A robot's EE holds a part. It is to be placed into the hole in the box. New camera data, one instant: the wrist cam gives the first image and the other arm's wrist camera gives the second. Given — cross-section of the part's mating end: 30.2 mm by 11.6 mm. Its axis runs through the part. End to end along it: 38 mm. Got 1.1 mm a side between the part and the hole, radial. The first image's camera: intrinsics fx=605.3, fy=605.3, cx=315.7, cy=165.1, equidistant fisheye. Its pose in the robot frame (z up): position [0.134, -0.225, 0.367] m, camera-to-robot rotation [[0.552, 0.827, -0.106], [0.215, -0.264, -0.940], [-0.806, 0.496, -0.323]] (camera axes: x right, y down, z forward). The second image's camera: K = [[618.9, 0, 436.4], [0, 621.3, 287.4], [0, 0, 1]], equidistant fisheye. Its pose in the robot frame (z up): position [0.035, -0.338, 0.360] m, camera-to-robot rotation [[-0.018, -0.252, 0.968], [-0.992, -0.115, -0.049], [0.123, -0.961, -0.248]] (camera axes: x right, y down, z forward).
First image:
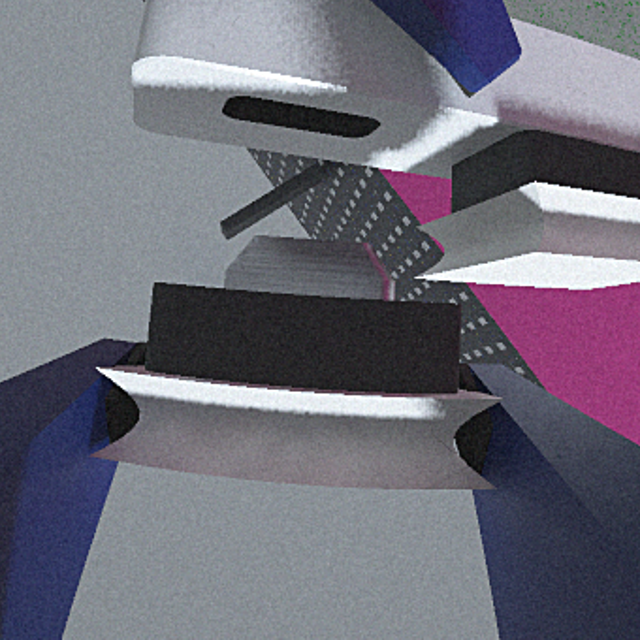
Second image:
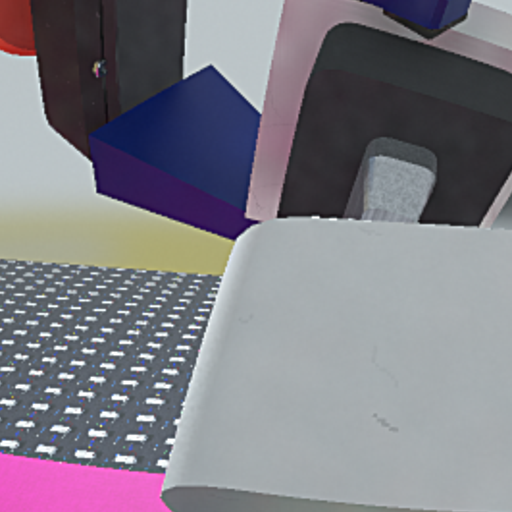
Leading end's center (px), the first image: [312, 242]
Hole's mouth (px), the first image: [301, 118]
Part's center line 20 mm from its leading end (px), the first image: [304, 352]
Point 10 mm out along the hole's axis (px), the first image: [297, 164]
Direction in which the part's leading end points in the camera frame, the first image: [0.07, -0.95, 0.29]
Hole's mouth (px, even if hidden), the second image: [407, 401]
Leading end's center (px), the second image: [374, 254]
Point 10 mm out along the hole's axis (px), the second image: [413, 338]
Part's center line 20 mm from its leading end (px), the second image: [387, 171]
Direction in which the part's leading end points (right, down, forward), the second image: [-0.05, 0.80, -0.60]
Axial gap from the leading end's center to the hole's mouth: 26.7 mm
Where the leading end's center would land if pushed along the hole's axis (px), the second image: [351, 403]
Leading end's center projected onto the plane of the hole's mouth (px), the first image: [321, 107]
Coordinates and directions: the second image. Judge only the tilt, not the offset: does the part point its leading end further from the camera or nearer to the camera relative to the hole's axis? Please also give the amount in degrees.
0°
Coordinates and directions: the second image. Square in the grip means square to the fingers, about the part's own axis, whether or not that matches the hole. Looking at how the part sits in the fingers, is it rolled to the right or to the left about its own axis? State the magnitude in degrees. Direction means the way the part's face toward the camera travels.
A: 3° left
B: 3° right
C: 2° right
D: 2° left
C
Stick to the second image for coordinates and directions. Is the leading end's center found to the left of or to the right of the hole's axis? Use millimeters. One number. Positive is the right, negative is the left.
-7.5
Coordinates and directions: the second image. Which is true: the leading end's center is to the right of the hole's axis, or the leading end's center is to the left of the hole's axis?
Left
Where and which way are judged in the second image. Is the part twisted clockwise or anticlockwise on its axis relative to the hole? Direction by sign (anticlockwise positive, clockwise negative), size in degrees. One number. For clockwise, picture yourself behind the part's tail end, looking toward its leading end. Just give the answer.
+17
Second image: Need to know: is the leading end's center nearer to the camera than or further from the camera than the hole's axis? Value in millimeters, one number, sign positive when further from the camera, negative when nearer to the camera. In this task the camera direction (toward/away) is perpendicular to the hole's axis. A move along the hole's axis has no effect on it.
+2.8
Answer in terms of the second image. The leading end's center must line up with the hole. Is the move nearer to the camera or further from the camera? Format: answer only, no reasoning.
Nearer
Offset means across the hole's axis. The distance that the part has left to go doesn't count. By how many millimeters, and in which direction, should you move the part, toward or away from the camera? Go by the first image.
7.0 mm away from the camera
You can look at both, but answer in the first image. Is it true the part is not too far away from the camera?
Yes
